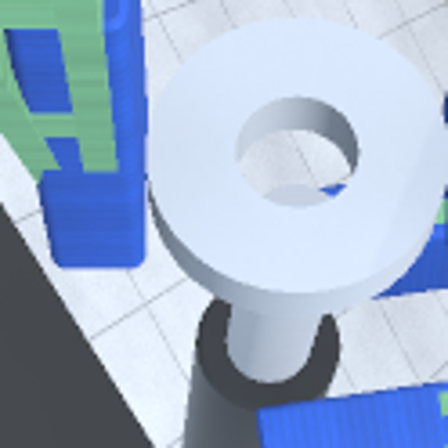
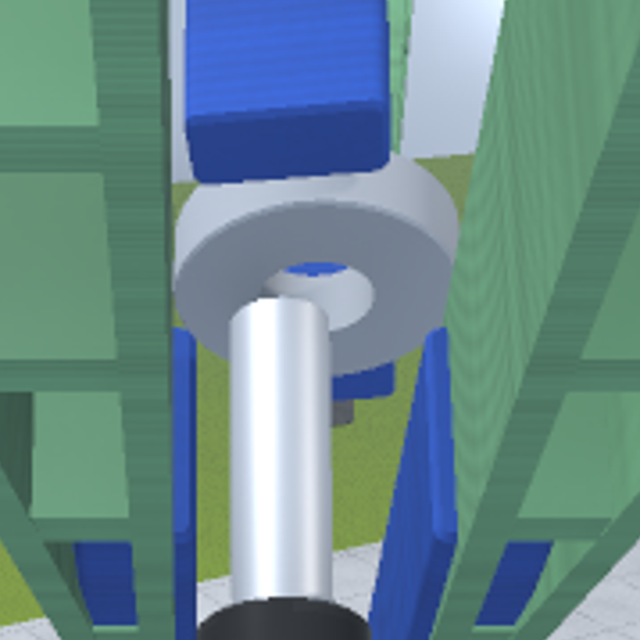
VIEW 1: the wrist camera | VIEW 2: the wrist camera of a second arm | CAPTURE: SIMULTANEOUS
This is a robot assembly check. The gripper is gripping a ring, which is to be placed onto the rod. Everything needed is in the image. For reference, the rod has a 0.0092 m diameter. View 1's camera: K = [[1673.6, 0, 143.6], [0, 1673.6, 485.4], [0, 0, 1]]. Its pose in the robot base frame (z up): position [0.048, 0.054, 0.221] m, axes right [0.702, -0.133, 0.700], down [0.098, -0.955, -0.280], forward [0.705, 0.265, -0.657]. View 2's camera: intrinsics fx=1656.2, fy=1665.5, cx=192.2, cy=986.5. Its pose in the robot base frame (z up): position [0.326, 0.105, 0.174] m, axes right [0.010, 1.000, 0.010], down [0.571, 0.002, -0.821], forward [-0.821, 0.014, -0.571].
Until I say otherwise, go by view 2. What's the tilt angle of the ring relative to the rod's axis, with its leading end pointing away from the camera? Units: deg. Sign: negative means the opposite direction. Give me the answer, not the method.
-2.8
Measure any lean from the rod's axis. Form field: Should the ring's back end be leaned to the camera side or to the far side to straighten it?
The back end should be leaned 2.8° to the camera side.
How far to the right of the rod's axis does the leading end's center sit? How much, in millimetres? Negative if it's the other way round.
+3.4
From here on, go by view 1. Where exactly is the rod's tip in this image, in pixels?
(297, 229)
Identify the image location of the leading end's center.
(293, 182)
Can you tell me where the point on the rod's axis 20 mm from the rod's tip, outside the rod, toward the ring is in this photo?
(323, 126)
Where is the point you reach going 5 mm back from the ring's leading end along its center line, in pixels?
(296, 157)
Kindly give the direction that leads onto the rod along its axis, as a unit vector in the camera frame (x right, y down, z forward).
[-0.02, 0.27, 0.96]
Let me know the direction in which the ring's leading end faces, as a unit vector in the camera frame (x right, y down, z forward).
[0.03, 0.27, 0.96]
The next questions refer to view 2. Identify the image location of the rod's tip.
(280, 325)
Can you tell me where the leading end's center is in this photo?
(316, 298)
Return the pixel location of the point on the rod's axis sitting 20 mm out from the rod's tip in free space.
(278, 129)
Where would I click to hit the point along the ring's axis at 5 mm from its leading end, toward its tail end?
(316, 250)
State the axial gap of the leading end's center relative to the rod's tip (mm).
2.8 mm
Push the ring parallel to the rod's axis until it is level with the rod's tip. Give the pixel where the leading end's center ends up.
(316, 326)
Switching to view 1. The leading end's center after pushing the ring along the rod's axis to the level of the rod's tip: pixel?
(290, 195)
